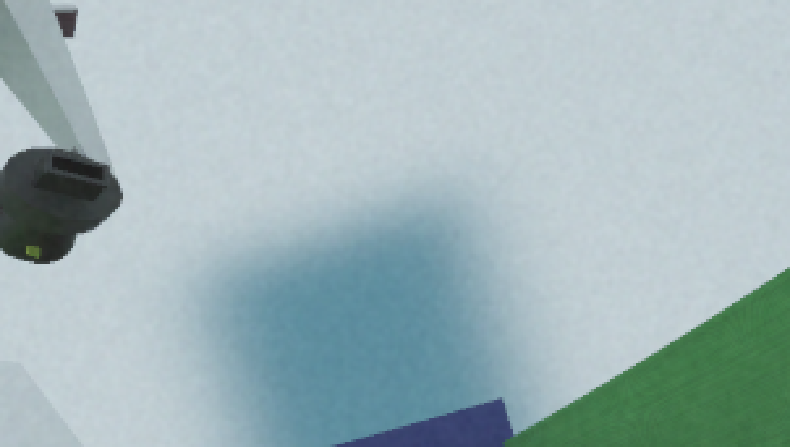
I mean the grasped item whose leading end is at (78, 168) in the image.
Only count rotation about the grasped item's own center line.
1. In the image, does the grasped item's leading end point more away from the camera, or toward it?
Toward
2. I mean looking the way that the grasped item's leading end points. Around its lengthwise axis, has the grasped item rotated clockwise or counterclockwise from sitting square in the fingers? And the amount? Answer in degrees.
Counterclockwise, 18°
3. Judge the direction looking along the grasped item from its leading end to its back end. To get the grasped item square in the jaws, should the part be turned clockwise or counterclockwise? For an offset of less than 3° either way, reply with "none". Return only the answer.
Counterclockwise
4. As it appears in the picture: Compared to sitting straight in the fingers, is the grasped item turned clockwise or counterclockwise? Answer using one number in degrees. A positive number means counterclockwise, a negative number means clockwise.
-18
